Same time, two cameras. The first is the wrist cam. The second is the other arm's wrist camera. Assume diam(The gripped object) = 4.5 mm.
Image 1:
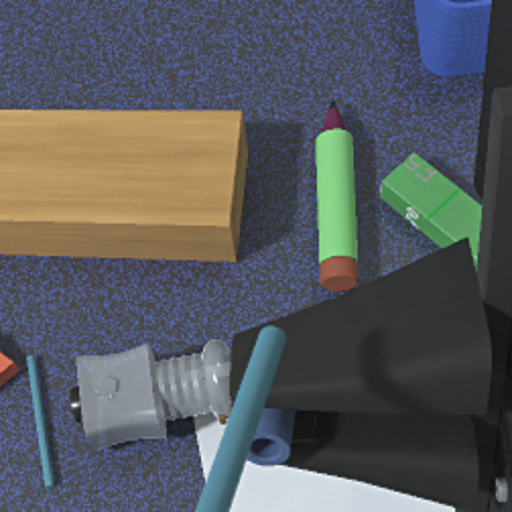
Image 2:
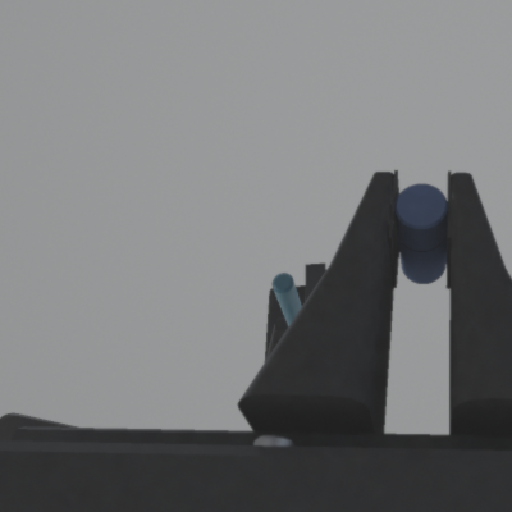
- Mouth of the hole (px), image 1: (264, 449)
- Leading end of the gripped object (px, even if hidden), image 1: (273, 335)
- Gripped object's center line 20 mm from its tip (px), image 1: (246, 412)
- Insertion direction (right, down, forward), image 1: [0.17, -0.77, 0.61]
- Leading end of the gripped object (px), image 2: (282, 282)
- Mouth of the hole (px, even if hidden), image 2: (423, 262)
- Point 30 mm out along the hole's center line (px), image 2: (426, 315)
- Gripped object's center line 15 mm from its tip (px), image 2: (290, 303)
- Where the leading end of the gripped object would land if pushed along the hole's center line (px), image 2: (282, 280)
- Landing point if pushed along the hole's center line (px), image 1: (273, 332)
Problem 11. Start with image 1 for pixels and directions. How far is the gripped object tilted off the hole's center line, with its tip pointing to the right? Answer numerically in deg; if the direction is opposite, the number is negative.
6.0
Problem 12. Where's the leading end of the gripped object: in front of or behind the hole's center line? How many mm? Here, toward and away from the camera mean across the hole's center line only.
30 mm in front
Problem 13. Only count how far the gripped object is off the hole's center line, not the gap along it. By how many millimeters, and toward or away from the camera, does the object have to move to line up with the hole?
30 mm away from the camera.
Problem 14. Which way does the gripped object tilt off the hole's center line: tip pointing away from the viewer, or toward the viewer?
Away
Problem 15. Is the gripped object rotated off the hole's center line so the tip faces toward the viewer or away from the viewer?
Away
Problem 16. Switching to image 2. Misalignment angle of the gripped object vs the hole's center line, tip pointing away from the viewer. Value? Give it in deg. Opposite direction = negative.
-6.6
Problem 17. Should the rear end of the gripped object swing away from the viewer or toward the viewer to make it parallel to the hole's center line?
Toward
